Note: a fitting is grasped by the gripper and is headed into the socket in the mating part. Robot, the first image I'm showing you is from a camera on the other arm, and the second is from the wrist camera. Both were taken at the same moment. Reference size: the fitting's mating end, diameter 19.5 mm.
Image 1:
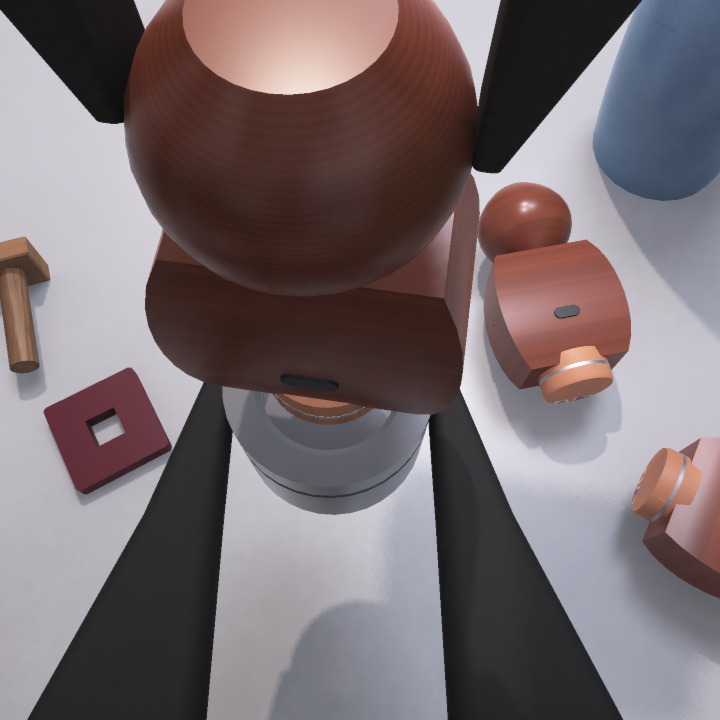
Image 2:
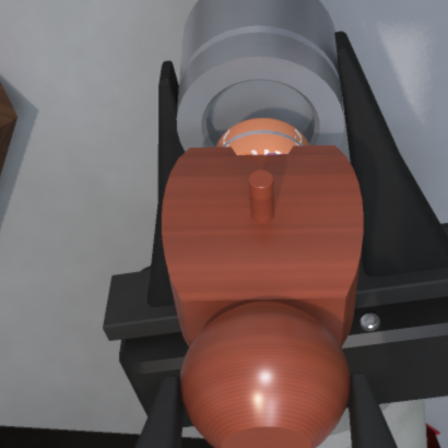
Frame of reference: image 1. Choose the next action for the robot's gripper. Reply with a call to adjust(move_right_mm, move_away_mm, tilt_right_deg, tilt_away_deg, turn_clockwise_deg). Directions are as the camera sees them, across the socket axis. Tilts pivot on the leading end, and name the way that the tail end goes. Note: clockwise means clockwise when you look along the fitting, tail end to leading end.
adjust(-0.5, 0.1, 0, 0, 0)
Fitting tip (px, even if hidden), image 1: (329, 364)
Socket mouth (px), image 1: (328, 380)
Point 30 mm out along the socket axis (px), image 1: (318, 296)
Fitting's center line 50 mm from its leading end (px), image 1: (306, 152)
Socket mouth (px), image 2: (260, 129)
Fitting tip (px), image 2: (263, 155)
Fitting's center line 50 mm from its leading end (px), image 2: (265, 367)
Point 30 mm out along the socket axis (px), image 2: (261, 242)
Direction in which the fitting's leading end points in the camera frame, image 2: [-0.03, -0.87, 0.50]
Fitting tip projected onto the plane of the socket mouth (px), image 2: (263, 129)
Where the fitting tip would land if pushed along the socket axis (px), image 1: (331, 381)
